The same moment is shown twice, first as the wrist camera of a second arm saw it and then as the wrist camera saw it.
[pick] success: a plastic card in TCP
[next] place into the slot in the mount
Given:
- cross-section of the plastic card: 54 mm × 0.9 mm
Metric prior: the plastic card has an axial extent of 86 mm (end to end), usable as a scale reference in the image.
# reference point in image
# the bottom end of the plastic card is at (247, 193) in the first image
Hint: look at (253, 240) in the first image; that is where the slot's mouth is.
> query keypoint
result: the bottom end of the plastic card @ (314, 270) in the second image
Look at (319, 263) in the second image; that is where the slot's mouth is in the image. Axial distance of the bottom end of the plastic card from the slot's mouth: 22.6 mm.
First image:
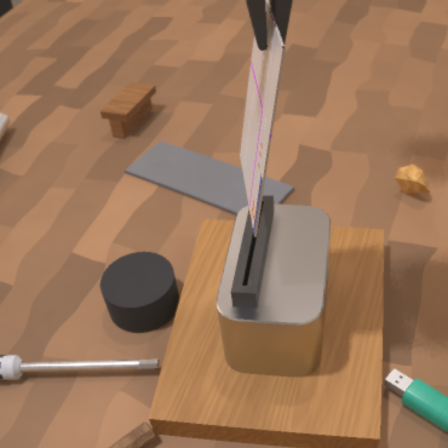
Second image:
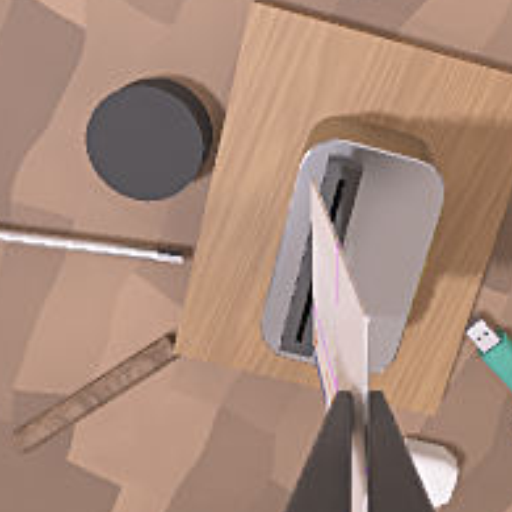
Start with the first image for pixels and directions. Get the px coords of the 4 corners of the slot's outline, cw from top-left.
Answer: (259, 201), (263, 201), (247, 284), (242, 284)
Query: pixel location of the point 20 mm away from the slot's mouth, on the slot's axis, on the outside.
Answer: (251, 207)
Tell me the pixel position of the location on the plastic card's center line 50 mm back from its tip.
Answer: (260, 96)
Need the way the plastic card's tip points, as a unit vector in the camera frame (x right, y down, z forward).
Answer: [-0.13, 0.58, 0.80]
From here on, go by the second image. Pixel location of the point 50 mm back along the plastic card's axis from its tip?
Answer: (339, 355)
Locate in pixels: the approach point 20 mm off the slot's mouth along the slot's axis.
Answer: (317, 288)
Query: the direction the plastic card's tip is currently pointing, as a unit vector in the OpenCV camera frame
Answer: [-0.16, -0.34, 0.92]
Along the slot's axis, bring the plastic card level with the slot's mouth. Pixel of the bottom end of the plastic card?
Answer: (317, 244)
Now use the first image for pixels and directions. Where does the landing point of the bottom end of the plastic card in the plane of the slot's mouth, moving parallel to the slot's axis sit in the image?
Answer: (250, 231)
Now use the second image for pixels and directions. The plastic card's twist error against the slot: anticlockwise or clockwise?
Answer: The twist error is anticlockwise.
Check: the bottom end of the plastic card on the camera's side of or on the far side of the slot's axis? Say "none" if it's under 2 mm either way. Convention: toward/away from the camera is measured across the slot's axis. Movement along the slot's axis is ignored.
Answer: Camera's side
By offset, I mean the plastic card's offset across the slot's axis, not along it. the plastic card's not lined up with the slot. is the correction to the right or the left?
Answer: to the right
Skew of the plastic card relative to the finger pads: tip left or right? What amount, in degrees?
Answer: Left, 9°
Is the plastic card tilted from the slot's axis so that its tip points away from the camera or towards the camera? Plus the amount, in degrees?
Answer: Towards, 1°
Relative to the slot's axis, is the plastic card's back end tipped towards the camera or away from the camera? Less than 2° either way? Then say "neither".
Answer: neither
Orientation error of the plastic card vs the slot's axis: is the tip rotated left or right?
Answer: Left
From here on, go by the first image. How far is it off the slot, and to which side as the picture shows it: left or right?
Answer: 1 mm to the left
